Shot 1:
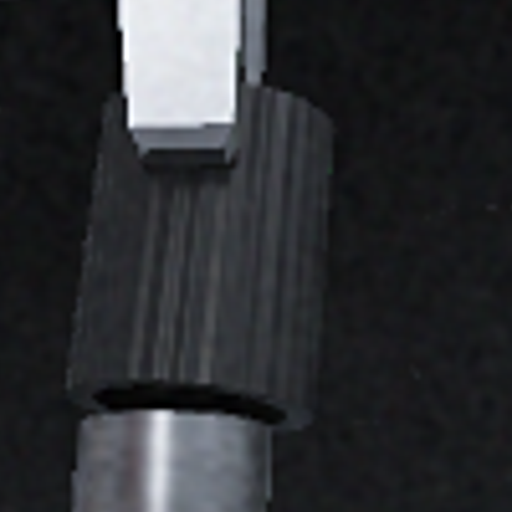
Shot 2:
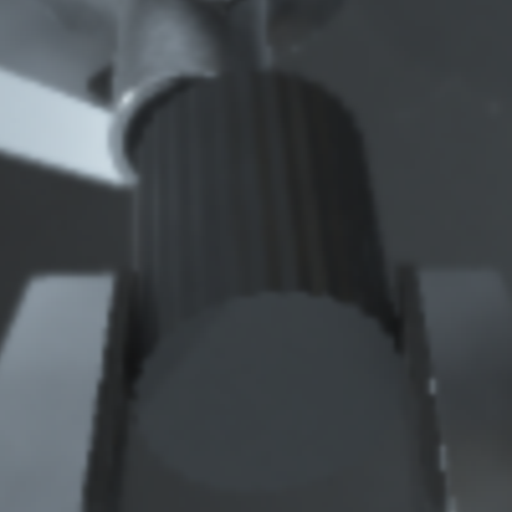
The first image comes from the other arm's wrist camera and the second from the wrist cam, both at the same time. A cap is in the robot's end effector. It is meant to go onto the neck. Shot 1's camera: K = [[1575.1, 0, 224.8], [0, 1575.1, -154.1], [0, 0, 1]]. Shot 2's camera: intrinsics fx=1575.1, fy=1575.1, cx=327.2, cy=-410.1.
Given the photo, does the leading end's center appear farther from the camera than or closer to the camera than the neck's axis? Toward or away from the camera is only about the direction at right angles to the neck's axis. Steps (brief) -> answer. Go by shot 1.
Shot 1: leading end at [189, 407], neck at [173, 423]
Shot 2: leading end at [250, 161], neck at [189, 141]
Let g be the gap along the axis, d the offset away from shot 1's camera, and s the offset to the right in shot 1
s ≈ 1.0 mm
In shot 1 it looks 1.0 mm out along the axis: 0.99 g - 0.14 d = 1.0
In shot 2 it looks 4.3 mm across the axis (right is positive): 0.99 d + 0.13 s = 4.3
Solving: g = 1.6 mm, d = 4.2 mm
=> Farther
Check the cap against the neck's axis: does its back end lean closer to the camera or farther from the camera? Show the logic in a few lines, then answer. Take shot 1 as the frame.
Leading end at [189, 407]
10 mm back along its center line: [205, 253]
If it were straight, that would be at [194, 250]
The difference has a component of 1.3 px farther from the camera
At about 3.6 px/mm, that's 1.3 / 3.6 = 0.4 mm
Its back end leans asin(0.4 / 10) = 2° that way, so its leading end points closer to the camera
=> Farther
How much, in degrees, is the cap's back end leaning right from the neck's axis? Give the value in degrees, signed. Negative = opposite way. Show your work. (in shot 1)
Leading end at [189, 407]
10 mm back along its center line: [205, 253]
If it were straight, that would be at [194, 250]
The difference has a component of 10.9 px right
At about 14.89 px/mm, that's 10.9 / 14.89 = 0.7 mm
Its back end leans asin(0.7 / 10) = 4° that way, so its leading end points left
=> +4
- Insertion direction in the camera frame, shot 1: [-0.02, 0.88, -0.47]
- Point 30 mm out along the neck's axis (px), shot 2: [179, 507]
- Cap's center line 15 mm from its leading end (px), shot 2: [265, 334]
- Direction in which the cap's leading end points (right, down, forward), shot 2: [-0.11, -0.38, 0.92]
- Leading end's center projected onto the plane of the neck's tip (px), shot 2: [250, 146]
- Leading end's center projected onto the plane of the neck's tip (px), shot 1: [188, 433]
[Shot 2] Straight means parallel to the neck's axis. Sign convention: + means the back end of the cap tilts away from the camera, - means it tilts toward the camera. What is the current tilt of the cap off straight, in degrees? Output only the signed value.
+4
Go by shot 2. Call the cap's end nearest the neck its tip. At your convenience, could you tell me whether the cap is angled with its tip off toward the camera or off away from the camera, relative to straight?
Toward
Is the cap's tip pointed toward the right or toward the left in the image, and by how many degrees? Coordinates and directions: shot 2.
Toward the left, 3°
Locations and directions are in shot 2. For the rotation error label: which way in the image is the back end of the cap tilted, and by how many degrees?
Right, 3°
